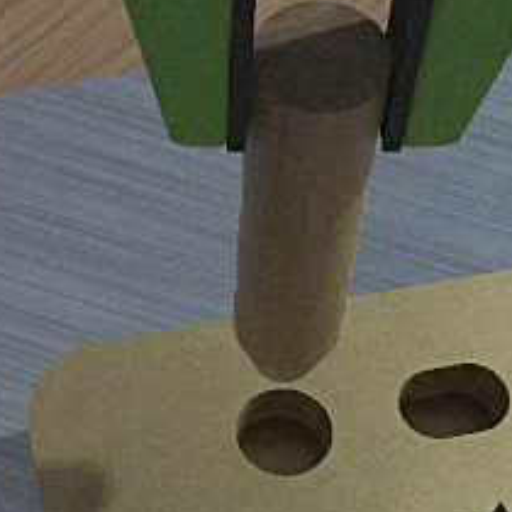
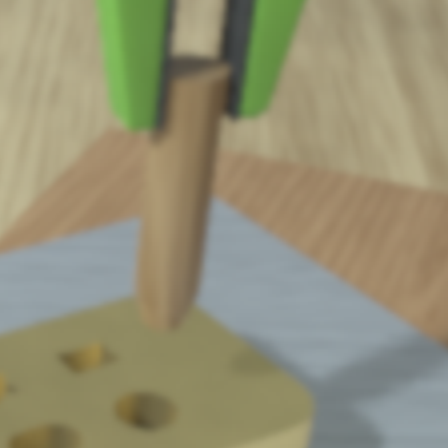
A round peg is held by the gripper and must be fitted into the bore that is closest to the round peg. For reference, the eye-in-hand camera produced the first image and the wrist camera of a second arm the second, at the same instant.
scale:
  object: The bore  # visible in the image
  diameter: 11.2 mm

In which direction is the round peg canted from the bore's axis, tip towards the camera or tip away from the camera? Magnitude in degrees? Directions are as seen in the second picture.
0°
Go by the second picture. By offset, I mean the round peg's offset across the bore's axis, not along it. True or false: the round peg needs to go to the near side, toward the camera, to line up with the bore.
True
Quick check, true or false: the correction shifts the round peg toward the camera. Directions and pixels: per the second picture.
True
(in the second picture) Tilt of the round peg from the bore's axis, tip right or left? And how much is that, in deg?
Left, 1°
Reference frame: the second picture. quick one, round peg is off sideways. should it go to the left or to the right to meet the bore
to the left
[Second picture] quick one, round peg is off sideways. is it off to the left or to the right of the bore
to the right
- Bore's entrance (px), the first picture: (284,431)
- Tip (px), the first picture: (283,354)
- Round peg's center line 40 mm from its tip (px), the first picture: (315,100)
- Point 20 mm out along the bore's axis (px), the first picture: (300,345)
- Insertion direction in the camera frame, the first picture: [-0.02, 0.41, 0.91]
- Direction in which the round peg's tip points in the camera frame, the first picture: [0.00, 0.42, 0.91]
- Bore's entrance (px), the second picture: (146,410)
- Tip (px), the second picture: (162,320)
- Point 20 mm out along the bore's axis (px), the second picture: (154,312)
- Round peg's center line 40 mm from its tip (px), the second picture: (188,98)
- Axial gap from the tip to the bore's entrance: 18 mm
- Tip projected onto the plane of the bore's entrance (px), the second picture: (154,408)
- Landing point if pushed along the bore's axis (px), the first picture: (270,432)
